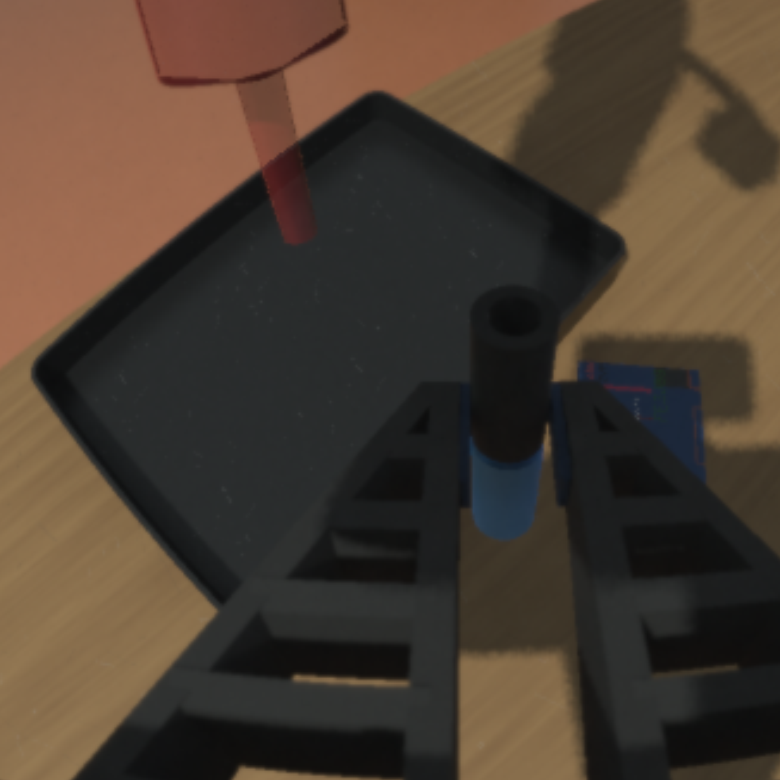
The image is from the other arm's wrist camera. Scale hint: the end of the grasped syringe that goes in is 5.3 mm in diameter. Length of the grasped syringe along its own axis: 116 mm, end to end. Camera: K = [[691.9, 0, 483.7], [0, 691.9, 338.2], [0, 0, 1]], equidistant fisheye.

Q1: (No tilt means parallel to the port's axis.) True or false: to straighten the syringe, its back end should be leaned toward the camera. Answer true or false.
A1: true
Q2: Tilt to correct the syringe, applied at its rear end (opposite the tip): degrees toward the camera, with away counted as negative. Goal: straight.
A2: 6°
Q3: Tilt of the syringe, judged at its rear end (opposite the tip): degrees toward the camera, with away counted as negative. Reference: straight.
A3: -6°
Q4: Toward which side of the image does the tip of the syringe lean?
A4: Right
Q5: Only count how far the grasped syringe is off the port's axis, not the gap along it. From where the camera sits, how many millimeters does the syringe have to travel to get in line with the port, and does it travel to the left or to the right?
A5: 23.2 mm, to the right
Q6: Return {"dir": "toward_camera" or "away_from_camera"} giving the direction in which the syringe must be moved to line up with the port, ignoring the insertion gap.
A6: {"dir": "toward_camera"}
